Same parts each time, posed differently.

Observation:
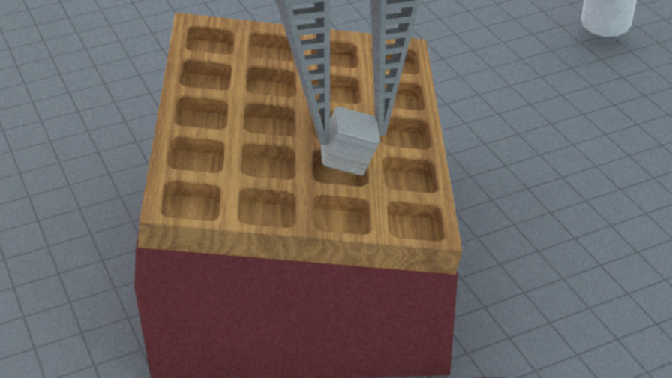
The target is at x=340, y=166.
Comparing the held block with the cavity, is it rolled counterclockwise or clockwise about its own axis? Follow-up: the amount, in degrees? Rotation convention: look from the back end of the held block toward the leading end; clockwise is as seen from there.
counterclockwise, 2°
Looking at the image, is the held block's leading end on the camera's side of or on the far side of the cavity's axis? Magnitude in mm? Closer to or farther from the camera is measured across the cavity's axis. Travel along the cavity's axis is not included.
camera's side, 1 mm
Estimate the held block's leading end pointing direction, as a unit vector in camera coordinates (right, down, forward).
[-0.35, 0.74, 0.58]

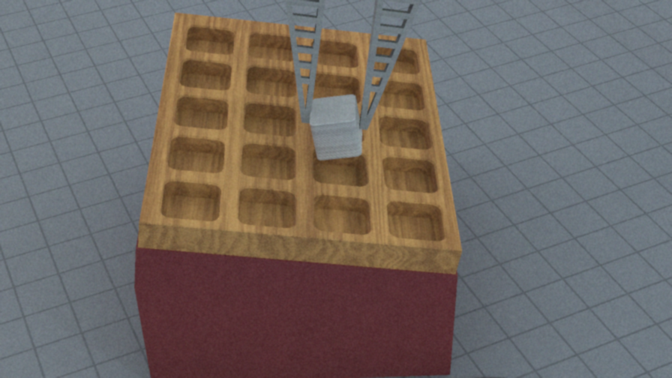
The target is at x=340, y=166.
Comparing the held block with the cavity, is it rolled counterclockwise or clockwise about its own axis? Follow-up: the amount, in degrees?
clockwise, 3°
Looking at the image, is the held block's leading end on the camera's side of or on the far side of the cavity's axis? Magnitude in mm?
far side, 2 mm
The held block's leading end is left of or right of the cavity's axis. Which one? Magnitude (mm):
left, 2 mm
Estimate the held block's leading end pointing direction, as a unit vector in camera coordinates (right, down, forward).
[0.16, 0.76, 0.63]

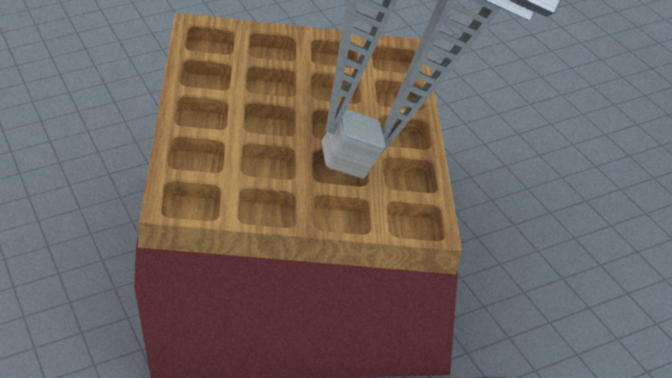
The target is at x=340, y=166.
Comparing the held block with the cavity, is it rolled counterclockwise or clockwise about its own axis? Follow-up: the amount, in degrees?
counterclockwise, 6°
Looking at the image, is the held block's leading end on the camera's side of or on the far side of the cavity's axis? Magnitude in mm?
0 mm
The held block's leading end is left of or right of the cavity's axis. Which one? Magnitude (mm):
right, 1 mm
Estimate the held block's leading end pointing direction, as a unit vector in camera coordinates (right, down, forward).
[-0.46, 0.70, 0.55]

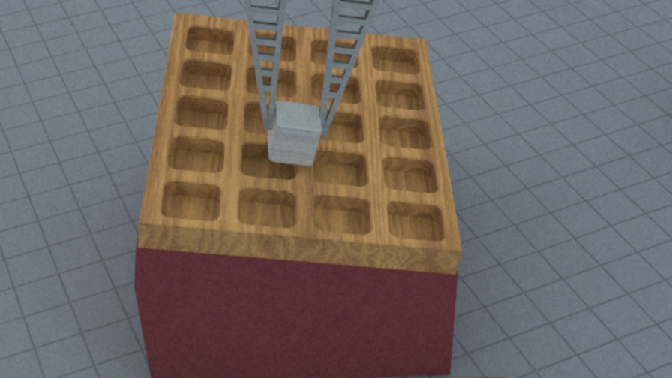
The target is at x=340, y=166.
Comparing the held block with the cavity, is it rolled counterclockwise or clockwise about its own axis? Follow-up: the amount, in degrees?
counterclockwise, 4°
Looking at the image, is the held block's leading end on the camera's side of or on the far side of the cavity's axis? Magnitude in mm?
0 mm
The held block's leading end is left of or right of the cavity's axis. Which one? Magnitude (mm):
left, 31 mm
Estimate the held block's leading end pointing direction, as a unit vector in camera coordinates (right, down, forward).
[-0.22, 0.77, 0.59]

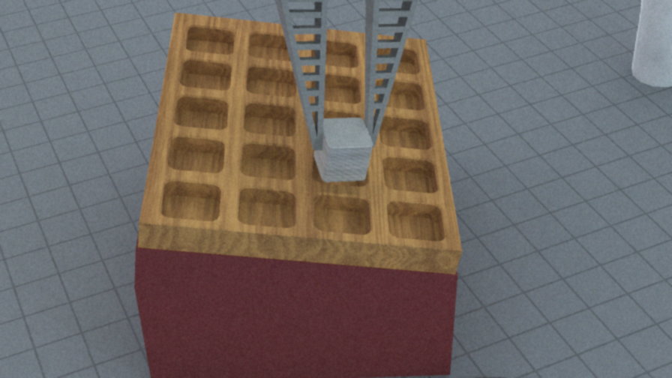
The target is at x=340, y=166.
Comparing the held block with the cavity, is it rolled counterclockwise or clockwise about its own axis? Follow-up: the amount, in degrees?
counterclockwise, 12°
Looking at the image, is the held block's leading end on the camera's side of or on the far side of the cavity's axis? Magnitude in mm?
camera's side, 13 mm
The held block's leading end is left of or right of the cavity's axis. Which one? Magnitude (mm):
0 mm
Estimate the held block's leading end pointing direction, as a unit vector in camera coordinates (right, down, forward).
[-0.15, 0.74, 0.65]

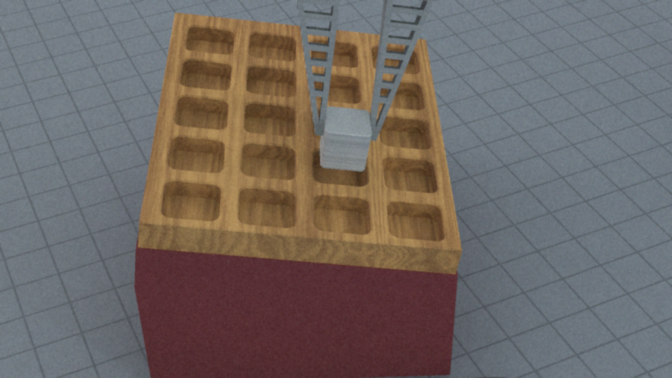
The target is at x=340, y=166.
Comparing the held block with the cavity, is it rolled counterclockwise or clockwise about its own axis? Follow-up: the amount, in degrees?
0°
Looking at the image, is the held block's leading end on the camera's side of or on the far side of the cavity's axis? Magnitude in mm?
0 mm
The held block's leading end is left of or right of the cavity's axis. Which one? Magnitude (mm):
0 mm
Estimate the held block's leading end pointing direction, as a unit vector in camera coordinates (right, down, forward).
[-0.14, 0.77, 0.62]

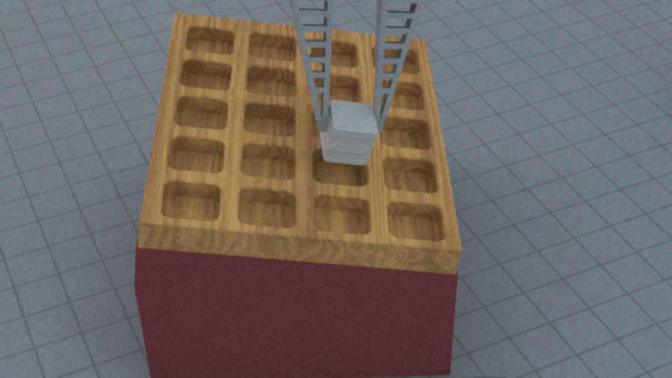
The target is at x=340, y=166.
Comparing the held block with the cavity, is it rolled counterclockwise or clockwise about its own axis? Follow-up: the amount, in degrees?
counterclockwise, 6°
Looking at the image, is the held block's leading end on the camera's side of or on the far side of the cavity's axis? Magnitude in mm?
far side, 3 mm
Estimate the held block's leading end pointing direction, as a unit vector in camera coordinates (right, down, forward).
[-0.24, 0.71, 0.67]

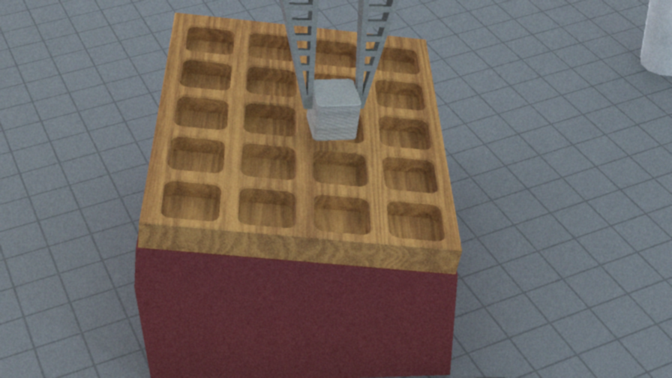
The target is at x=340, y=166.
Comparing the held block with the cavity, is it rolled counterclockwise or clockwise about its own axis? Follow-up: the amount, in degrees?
counterclockwise, 10°
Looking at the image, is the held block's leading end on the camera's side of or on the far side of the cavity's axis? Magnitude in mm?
far side, 20 mm
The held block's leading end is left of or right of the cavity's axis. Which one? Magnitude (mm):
left, 10 mm
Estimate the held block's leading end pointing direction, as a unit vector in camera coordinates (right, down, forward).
[-0.11, 0.75, 0.65]
